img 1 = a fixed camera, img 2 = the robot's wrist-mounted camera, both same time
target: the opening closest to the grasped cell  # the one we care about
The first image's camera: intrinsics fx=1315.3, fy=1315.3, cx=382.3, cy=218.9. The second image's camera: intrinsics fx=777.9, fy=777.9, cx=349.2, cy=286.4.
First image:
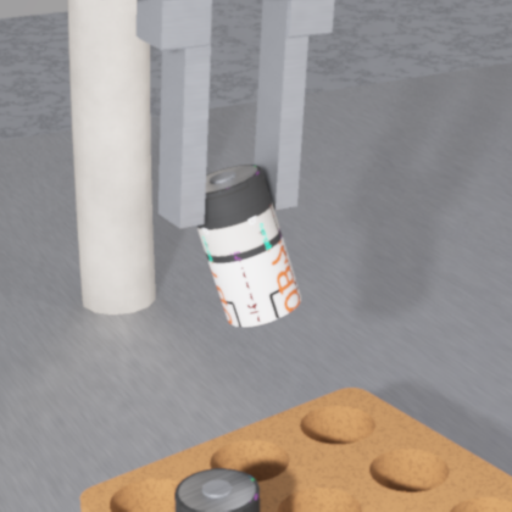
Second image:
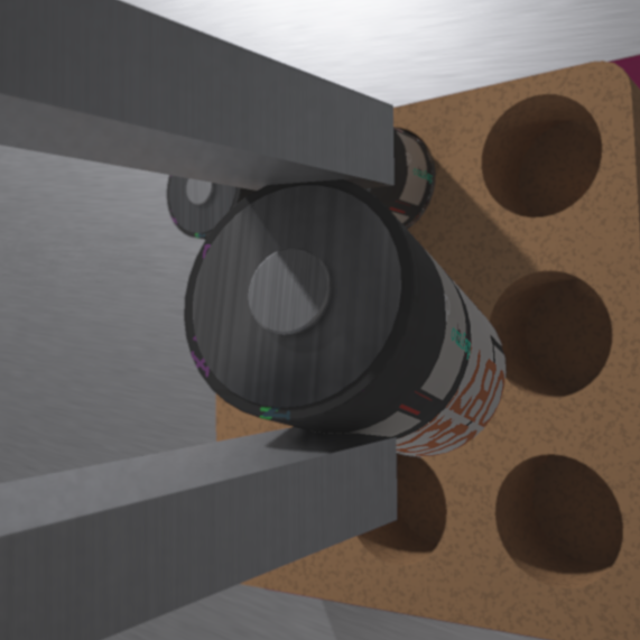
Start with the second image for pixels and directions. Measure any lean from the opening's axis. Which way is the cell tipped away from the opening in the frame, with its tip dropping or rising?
dropping
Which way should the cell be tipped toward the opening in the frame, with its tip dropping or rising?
rising
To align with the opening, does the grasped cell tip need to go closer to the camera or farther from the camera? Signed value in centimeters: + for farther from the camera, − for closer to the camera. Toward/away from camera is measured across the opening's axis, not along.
-0.04
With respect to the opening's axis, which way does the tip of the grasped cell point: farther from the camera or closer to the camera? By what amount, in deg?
Farther, 11.6 degrees
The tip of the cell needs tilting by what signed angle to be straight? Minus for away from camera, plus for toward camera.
+11.6°
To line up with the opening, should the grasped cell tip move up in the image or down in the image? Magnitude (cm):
Up, 0.91 cm
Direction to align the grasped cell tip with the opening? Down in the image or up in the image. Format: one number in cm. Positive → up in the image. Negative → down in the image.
0.91
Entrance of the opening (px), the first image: (249, 461)
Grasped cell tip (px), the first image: (264, 309)
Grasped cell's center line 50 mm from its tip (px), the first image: (230, 203)
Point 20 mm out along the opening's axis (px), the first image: (248, 422)
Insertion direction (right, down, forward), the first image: [-0.02, 0.93, 0.37]
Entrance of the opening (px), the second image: (547, 333)
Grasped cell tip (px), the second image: (423, 372)
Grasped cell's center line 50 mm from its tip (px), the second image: (324, 312)
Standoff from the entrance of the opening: 7.26 cm
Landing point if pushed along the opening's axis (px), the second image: (546, 366)
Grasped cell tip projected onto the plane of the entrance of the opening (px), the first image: (267, 454)
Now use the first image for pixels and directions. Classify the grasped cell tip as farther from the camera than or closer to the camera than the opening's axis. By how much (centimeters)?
Farther, 0.47 cm
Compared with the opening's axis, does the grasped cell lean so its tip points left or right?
Right
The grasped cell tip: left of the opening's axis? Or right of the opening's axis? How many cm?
Right, 0.78 cm
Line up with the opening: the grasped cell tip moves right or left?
Left
